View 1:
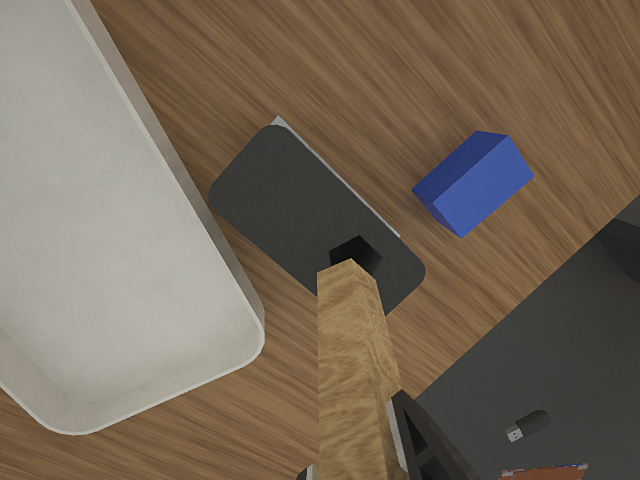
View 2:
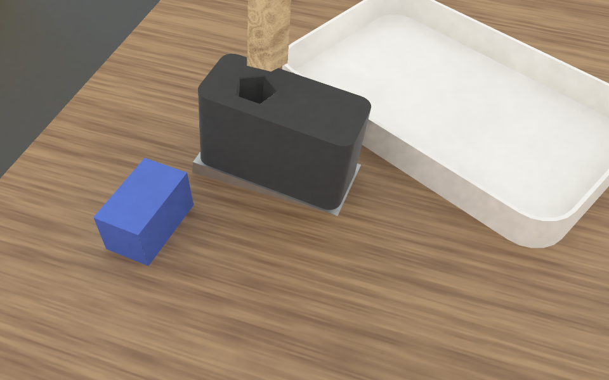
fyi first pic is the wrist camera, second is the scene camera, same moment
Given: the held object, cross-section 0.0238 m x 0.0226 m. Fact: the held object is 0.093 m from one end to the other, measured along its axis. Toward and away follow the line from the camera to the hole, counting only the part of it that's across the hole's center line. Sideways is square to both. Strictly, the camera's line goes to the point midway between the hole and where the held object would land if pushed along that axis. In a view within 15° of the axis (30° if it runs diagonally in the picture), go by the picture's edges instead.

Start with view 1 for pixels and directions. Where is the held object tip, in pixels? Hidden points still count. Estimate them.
(344, 284)
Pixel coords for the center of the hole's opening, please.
(354, 262)
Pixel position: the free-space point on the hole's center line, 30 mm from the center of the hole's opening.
(367, 291)
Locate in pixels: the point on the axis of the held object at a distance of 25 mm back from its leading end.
(350, 327)
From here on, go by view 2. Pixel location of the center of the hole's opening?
(255, 88)
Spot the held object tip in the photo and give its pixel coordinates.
(266, 61)
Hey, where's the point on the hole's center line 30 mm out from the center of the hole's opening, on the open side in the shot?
(257, 48)
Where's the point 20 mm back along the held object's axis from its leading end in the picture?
(267, 28)
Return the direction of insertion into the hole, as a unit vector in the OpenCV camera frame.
[-0.10, 0.63, 0.77]
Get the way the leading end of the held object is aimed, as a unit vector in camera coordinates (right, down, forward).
[-0.07, 0.78, 0.62]
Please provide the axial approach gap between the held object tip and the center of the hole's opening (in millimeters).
17
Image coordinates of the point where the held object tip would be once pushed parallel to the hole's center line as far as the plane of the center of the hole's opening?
(264, 83)
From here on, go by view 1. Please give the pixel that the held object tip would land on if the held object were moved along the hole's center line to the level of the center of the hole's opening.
(339, 268)
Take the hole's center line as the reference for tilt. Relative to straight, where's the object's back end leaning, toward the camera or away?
It's leaning away from the camera.
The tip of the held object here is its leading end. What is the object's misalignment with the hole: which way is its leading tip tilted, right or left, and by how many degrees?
Right, 8 degrees
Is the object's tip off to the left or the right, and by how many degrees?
The right, 8°
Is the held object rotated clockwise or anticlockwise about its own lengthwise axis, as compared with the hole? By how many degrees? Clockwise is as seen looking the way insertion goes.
1 degree clockwise
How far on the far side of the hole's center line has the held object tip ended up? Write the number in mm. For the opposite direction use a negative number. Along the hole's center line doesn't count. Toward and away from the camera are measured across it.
0
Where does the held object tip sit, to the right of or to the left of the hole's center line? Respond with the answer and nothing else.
Left
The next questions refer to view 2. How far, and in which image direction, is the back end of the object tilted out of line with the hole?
2° to the left
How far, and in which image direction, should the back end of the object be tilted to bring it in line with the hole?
2° to the right
